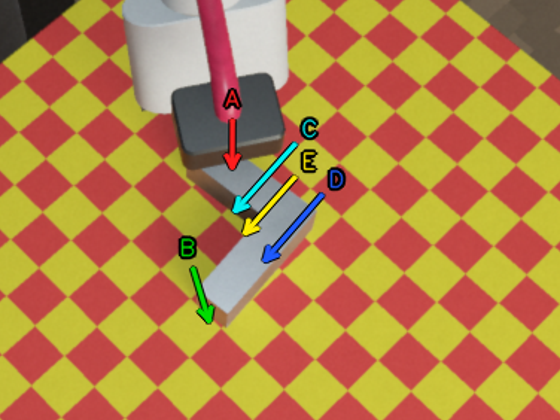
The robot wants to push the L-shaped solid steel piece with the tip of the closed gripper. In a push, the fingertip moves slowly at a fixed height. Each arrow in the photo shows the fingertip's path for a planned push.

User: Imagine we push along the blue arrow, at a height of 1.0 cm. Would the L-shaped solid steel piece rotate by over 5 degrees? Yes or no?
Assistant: Yes
